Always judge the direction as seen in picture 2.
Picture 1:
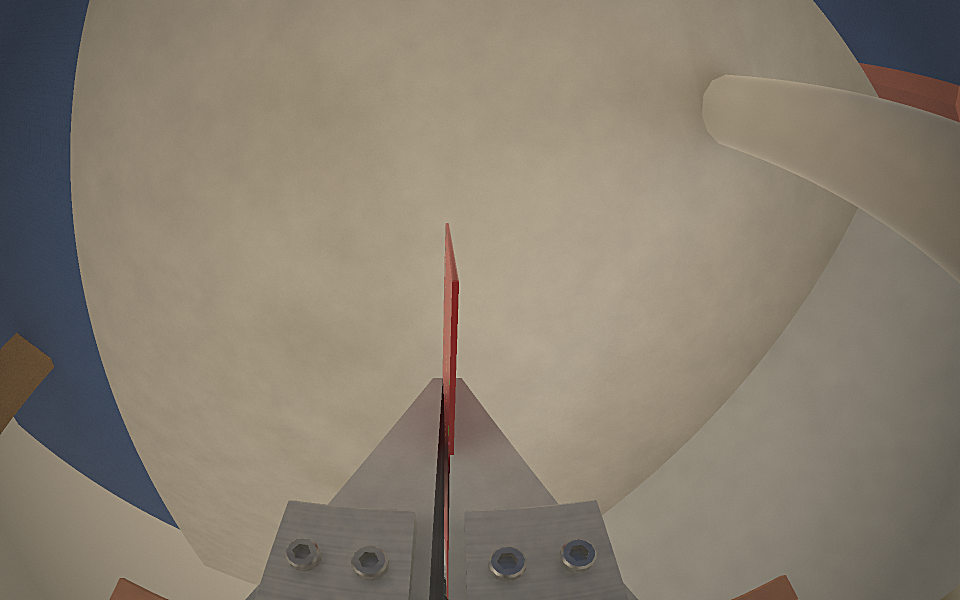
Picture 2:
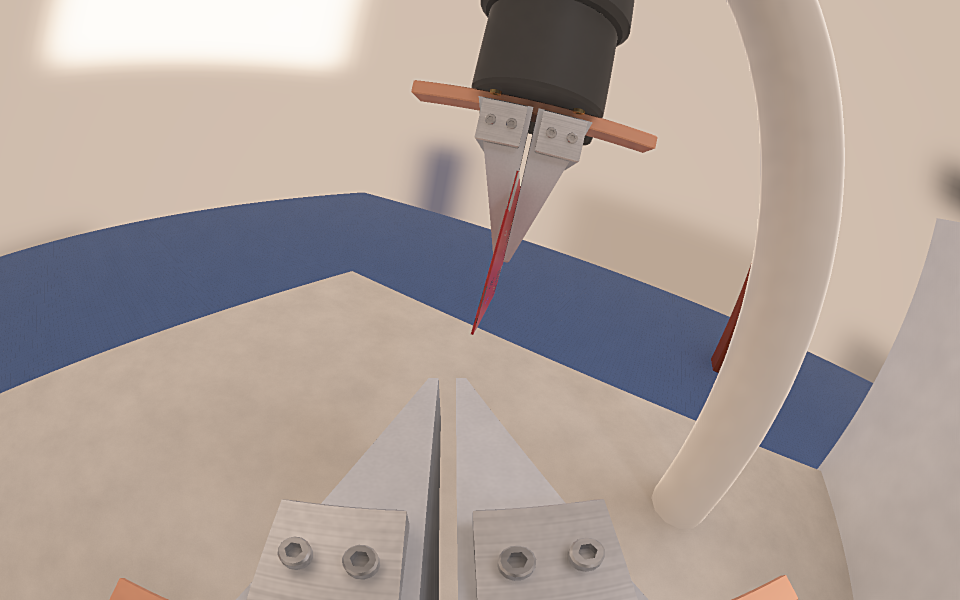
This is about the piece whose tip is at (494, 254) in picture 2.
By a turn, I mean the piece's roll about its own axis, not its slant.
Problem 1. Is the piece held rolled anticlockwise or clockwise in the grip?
Clockwise
